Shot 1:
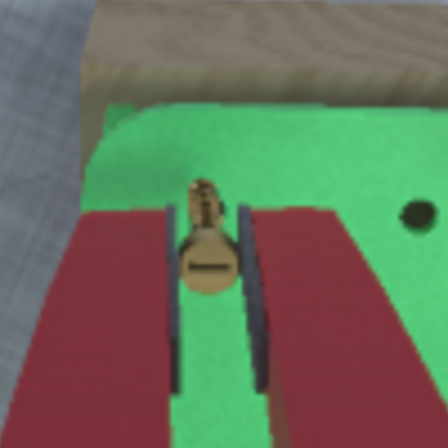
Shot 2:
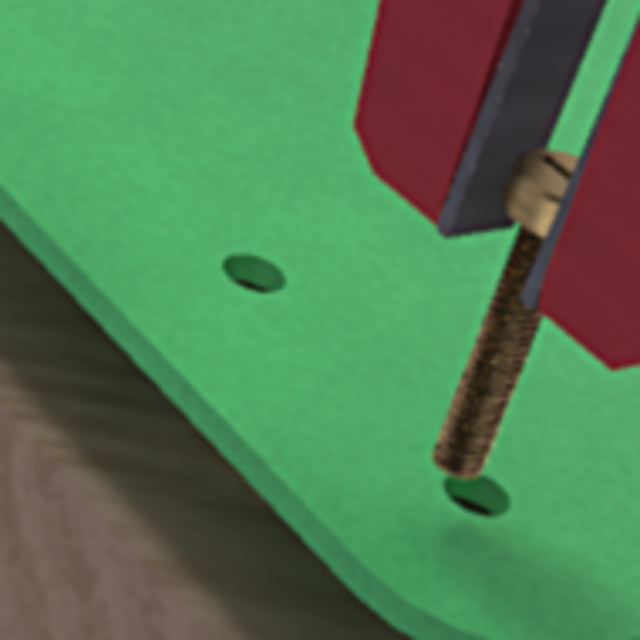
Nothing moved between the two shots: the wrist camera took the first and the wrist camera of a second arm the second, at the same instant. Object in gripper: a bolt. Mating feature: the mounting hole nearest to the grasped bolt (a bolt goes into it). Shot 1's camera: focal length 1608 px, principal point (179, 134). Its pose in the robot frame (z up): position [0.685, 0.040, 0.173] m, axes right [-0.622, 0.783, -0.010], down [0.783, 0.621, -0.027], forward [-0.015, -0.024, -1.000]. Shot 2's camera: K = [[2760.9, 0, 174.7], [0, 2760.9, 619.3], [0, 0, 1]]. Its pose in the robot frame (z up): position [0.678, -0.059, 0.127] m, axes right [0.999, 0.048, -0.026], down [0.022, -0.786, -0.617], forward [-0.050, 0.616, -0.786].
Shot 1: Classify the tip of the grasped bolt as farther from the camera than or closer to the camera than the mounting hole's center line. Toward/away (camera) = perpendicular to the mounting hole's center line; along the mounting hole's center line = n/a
closer

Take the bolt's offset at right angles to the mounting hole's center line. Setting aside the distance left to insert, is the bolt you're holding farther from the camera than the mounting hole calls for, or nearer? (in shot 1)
Nearer

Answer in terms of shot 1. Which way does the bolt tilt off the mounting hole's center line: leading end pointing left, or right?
left
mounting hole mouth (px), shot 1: (206, 212)
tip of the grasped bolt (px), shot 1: (202, 191)
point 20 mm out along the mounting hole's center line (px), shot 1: (206, 295)
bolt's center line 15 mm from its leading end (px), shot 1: (208, 252)
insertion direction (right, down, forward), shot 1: [0.02, -0.33, 0.94]
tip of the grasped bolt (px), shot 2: (456, 464)
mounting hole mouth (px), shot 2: (477, 493)
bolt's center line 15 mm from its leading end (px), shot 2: (547, 231)
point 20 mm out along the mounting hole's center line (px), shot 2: (606, 196)
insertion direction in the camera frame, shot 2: [-0.27, 0.74, 0.62]
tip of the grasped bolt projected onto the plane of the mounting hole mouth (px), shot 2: (436, 511)
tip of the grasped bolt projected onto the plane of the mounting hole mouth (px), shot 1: (202, 179)

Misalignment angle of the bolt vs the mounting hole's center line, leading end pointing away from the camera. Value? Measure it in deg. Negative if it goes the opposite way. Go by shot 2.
-1

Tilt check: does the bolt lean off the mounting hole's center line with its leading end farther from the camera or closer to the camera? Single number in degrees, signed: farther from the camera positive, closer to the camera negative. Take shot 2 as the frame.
-1
